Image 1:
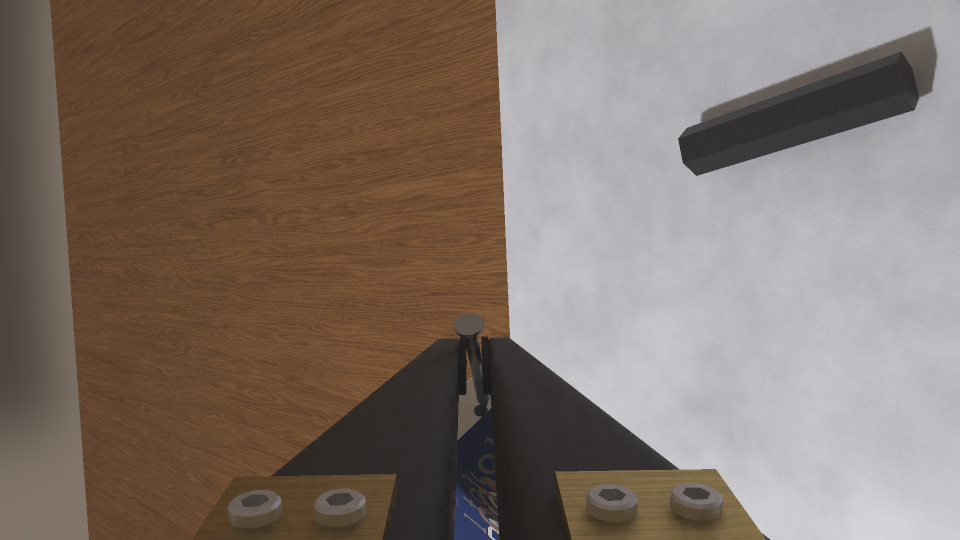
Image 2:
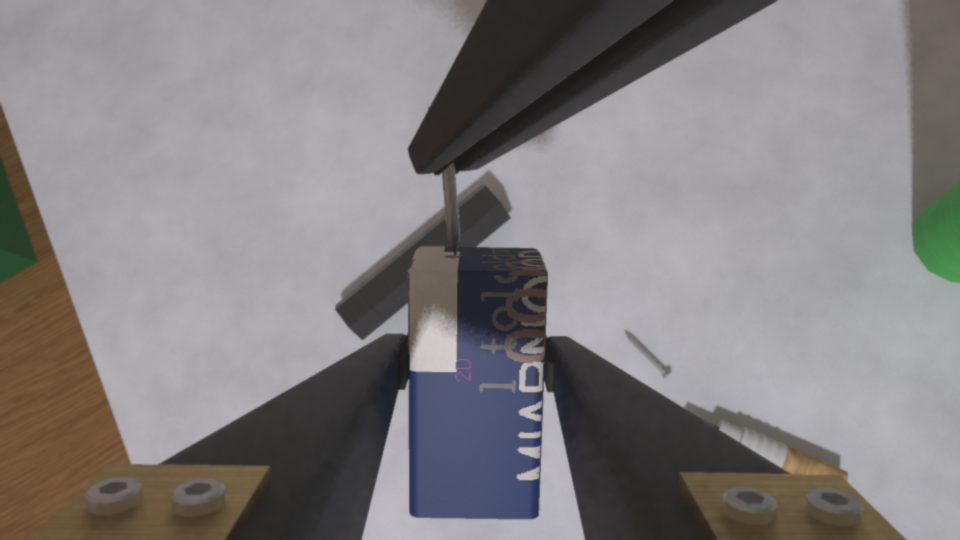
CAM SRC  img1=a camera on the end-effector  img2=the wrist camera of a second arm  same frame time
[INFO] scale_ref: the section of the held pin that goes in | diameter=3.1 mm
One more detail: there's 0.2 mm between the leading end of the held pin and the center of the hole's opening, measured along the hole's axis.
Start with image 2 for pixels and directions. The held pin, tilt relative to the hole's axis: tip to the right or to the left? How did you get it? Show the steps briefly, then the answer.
Tip at [455, 255]
10 mm back along its center line: [451, 212]
If it were straight, that would be at [455, 212]
The difference has a component of 3.8 px to the left
At about 4.4 px/mm, that's 3.8 / 4.4 = 0.9 mm
Its back end leans asin(0.9 / 10) = 5° that way, so its tip points to the right
Answer: right
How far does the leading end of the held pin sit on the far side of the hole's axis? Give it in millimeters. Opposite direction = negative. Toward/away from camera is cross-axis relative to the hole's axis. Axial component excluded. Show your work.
Image 2: tip at [455, 255], hole at [452, 256]
Image 1: tip at [485, 409], hole at [480, 410]
Let g be the gap along the axis, d the offset away from image 2's camera, and s the offset to the right in image 2
s ≈ 0.6 mm
In image 2 it looks 0.4 mm out along the axis: 0.98 g + 0.21 d = 0.4
In image 1 it looks 1.1 mm across the axis (right is positive): 0.64 d + 0.77 s = 1.1
Solving: g = 0.2 mm, d = 1.0 mm
Answer: +1.0
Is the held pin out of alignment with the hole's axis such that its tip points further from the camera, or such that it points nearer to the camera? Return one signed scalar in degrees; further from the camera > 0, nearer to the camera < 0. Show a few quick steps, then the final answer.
Tip at [455, 255]
10 mm back along its center line: [451, 212]
If it were straight, that would be at [455, 212]
The difference has a component of 0.5 px nearer to the camera
At about 0.67 px/mm, that's 0.5 / 0.67 = 0.7 mm
Its back end leans asin(0.7 / 10) = 4° that way, so its tip points further from the camera
Answer: +4
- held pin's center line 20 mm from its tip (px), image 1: [475, 361]
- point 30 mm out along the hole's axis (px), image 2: [453, 123]
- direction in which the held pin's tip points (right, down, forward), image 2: [0.07, 0.95, 0.30]
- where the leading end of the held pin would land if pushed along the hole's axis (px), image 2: [455, 255]
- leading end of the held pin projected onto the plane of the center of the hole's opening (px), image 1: [485, 409]
